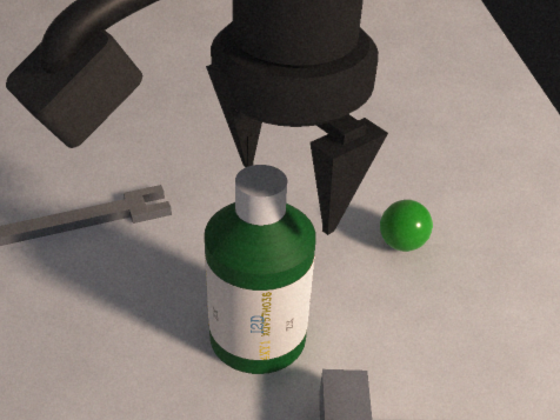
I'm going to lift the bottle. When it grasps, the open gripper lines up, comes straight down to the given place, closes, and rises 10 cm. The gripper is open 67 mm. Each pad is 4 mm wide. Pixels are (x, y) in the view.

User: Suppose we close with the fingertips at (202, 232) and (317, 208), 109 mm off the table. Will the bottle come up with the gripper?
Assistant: Yes
